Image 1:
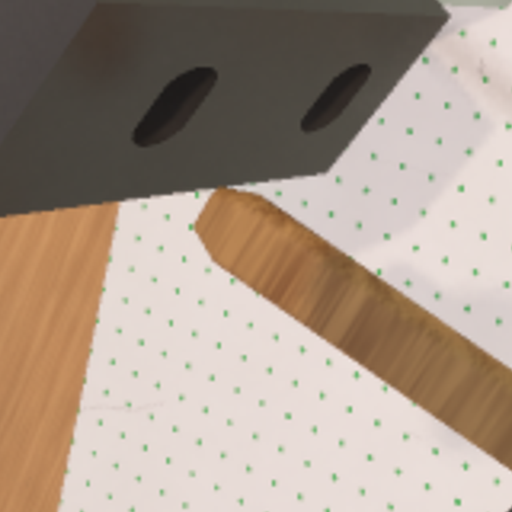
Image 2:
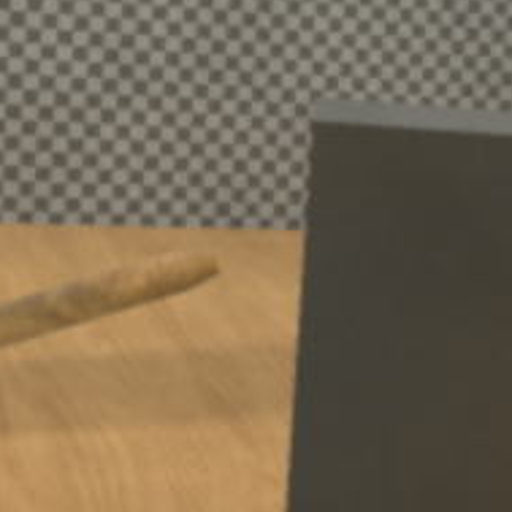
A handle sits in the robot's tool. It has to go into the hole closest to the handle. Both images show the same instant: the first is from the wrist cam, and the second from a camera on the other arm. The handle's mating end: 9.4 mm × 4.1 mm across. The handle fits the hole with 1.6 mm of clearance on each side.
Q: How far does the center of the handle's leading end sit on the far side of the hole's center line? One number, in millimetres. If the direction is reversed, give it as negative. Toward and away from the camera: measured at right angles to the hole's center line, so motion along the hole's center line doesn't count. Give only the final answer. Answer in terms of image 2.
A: 5
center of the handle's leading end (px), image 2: (215, 260)
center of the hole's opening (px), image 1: (175, 107)
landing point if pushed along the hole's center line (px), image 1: (156, 137)
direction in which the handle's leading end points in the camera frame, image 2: [0.95, -0.29, 0.15]
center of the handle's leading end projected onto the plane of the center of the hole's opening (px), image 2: (302, 266)
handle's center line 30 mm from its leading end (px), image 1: (430, 363)
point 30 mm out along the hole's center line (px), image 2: (49, 253)

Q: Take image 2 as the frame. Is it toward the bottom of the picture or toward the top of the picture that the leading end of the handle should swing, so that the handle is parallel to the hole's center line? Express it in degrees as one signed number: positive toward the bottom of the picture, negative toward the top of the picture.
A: 20.8
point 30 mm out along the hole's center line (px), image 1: (326, 312)
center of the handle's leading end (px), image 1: (206, 207)
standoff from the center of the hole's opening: 11 mm
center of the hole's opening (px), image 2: (302, 269)

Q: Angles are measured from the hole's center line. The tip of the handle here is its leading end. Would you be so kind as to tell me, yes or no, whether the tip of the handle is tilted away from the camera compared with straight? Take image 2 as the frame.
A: Yes

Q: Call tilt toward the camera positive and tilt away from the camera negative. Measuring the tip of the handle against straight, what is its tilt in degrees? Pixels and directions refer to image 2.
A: -3.2°
